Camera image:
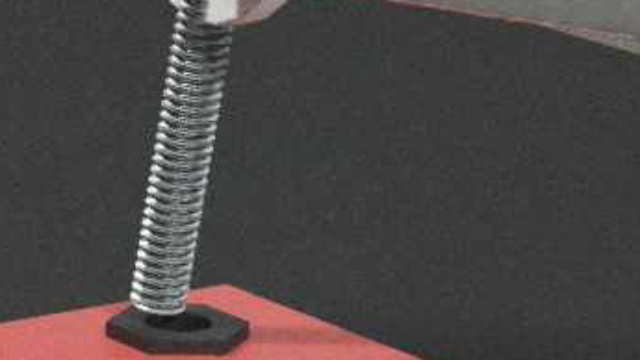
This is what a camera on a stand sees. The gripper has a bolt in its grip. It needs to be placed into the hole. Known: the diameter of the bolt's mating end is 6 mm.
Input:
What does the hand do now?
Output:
Swing the bolt's top 6° left and 4° away from the camera, pivoting on its lower end. Shift the bolt 2.2 mm right and 0.7 mm towards the camera. Then push it straight in.
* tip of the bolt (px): [157, 305]
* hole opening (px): [178, 321]
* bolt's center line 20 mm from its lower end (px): [188, 121]
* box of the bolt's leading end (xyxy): [129, 295, 185, 316]
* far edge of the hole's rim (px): [178, 312]
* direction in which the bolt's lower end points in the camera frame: [-0.13, 0.92, 0.38]
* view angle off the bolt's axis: 69°
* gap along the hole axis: 1.4 mm
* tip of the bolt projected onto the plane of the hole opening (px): [156, 318]
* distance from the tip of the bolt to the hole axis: 2.3 mm
